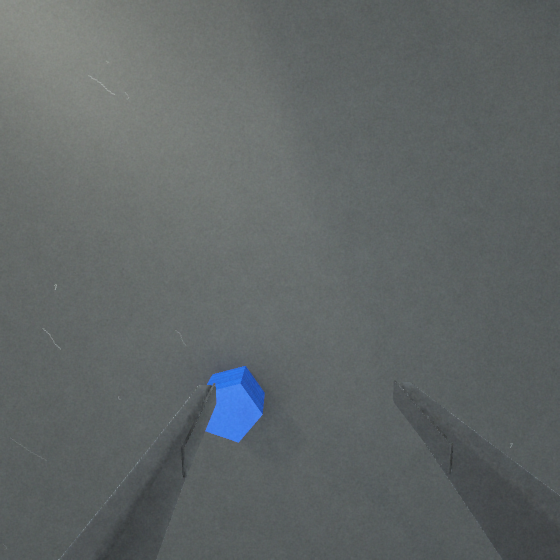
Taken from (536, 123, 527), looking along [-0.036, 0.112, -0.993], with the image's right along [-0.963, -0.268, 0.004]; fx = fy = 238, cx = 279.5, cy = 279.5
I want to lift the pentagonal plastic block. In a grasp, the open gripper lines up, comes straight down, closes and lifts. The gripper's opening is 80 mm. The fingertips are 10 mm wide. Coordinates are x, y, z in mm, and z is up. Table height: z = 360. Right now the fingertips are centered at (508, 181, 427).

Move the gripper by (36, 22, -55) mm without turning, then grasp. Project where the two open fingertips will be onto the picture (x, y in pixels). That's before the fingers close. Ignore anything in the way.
(177, 362) and (294, 360)

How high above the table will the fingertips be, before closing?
12 mm

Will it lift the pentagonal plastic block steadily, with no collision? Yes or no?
No

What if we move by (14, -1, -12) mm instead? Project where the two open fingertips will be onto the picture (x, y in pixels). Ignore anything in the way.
(195, 370) and (355, 368)

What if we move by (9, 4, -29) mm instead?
(212, 365) and (351, 363)

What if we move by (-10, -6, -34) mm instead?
(249, 354) and (384, 352)

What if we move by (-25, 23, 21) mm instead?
(250, 496) and (460, 493)

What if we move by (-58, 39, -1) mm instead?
(314, 494) and (480, 492)

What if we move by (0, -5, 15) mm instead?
(209, 404) and (415, 401)

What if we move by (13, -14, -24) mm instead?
(209, 337) and (357, 335)
